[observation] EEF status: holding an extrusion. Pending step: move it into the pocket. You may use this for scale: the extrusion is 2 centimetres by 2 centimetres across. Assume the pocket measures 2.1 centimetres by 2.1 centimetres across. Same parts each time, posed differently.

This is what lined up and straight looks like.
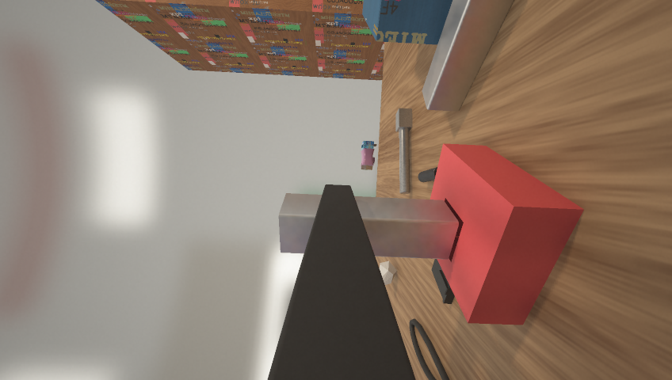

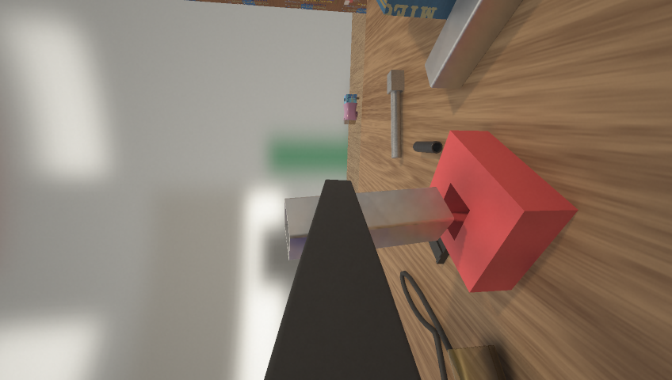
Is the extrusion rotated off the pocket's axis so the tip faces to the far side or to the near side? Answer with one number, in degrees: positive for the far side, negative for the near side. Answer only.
7
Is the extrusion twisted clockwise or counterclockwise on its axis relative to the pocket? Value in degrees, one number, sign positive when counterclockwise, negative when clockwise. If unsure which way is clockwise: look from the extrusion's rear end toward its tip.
-11
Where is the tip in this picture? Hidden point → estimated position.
(436, 213)

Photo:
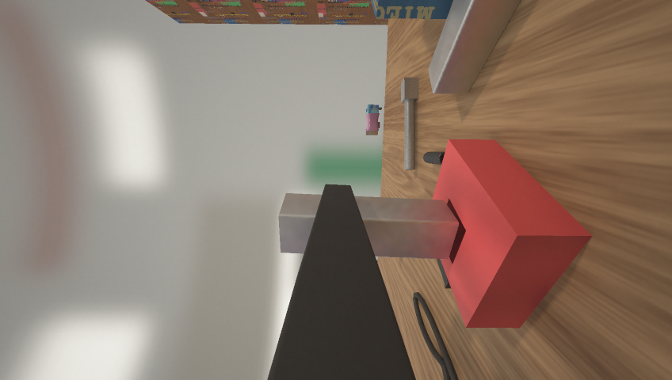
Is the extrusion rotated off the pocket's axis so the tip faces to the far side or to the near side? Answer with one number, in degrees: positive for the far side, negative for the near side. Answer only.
2
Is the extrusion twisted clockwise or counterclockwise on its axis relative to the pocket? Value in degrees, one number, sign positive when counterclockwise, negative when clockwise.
9
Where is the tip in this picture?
(445, 228)

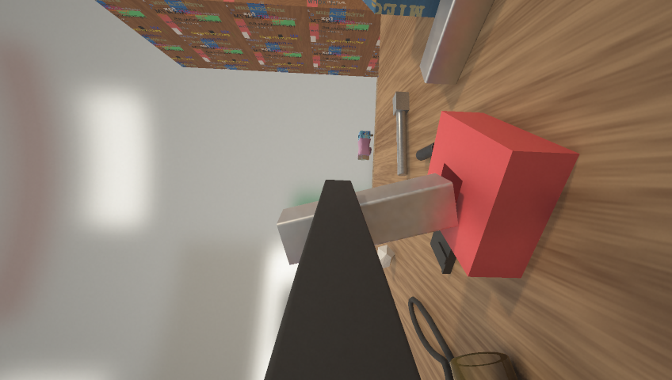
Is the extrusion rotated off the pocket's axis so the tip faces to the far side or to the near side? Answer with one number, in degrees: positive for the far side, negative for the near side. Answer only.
-4
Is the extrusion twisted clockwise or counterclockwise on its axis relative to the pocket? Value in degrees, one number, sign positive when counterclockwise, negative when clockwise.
12
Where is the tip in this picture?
(445, 198)

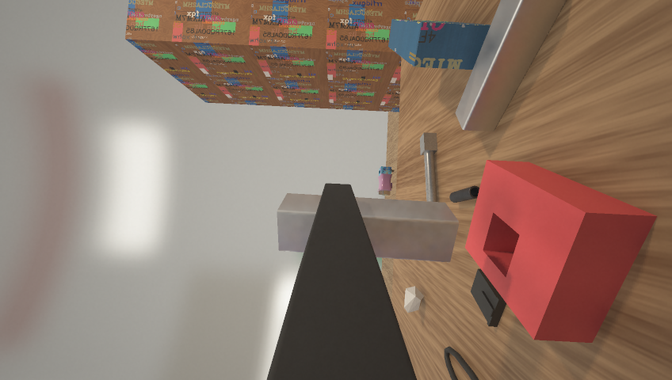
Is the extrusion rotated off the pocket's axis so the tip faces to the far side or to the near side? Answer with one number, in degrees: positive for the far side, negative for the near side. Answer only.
-2
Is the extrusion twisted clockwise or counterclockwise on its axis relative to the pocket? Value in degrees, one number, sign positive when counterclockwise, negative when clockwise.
-1
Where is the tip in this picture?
(446, 231)

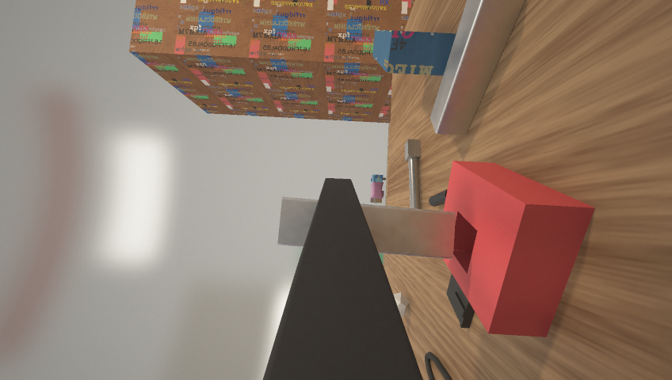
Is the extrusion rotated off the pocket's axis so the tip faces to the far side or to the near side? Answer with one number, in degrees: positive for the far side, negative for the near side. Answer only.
3
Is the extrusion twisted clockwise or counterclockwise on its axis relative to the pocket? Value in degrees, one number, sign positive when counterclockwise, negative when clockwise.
22
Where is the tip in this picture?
(444, 233)

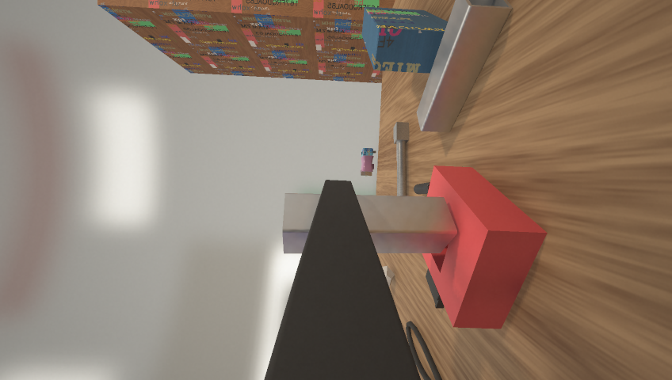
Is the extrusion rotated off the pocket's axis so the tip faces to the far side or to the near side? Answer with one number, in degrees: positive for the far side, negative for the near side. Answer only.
6
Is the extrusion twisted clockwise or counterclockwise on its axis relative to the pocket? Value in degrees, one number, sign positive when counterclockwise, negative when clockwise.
-23
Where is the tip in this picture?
(441, 225)

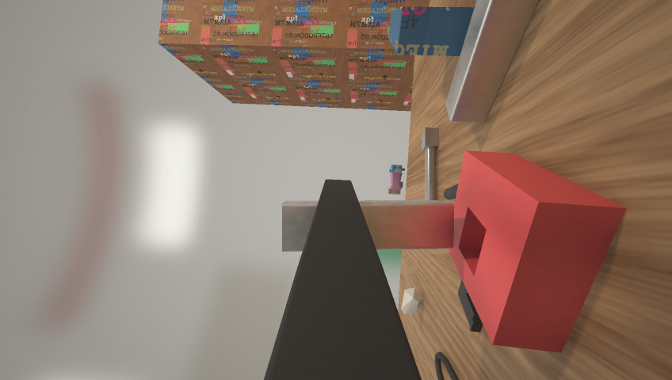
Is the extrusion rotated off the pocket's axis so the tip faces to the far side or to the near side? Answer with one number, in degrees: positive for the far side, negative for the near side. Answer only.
11
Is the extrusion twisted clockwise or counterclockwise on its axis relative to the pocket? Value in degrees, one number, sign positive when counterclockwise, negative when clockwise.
20
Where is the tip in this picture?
(442, 222)
